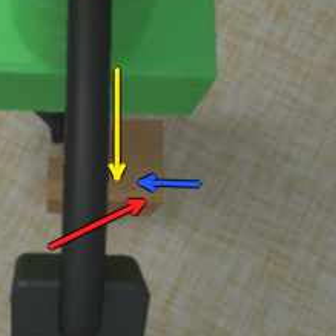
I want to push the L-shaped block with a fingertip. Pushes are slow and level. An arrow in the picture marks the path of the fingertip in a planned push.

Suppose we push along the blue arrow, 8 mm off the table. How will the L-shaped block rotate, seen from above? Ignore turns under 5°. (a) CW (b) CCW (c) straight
c
